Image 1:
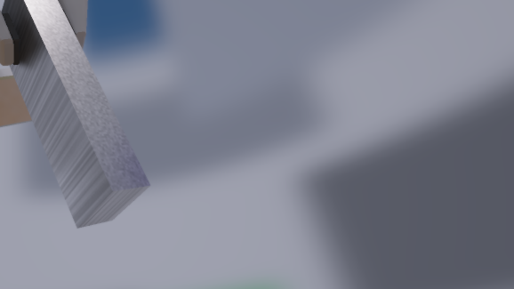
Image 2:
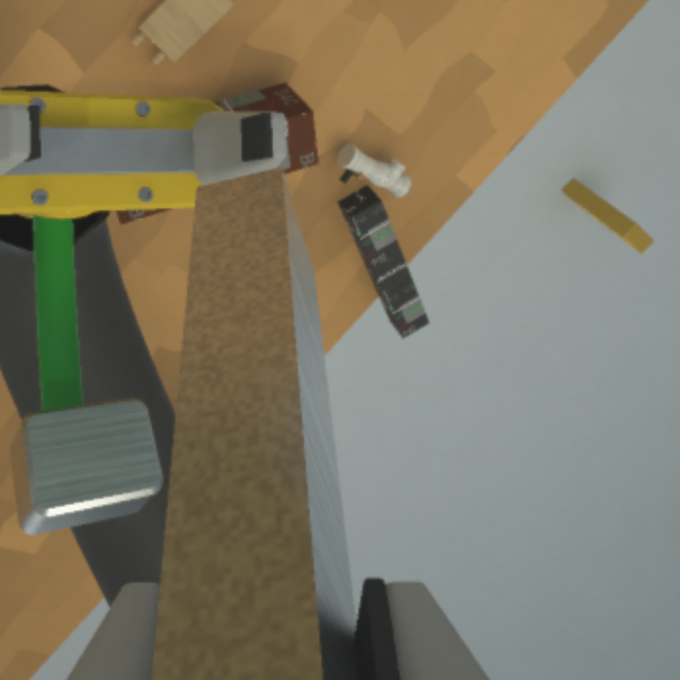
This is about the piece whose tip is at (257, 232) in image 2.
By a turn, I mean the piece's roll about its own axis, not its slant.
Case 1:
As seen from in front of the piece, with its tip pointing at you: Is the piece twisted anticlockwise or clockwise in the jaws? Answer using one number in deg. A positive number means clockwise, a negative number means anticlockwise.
16

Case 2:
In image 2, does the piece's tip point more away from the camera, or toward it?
Away

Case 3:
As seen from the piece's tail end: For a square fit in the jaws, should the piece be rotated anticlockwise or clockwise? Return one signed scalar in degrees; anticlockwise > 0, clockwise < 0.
-16

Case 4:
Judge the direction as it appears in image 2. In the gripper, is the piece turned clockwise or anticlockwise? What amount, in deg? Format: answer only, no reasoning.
Anticlockwise, 16 degrees

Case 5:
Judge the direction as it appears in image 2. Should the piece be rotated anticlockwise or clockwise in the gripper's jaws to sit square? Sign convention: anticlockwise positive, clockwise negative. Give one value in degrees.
-16
